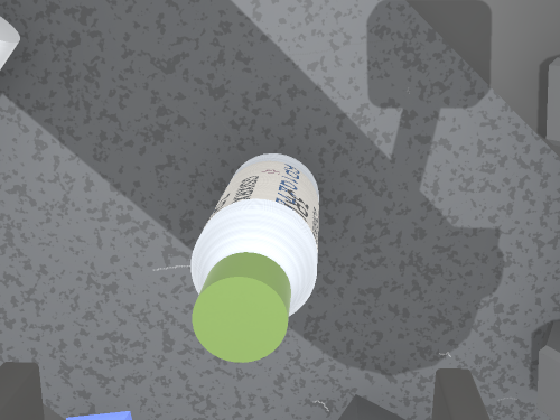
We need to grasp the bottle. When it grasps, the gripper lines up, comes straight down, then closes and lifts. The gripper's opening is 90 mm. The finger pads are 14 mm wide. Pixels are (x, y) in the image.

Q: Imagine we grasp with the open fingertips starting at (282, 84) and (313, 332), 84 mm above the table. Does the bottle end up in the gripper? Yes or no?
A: No
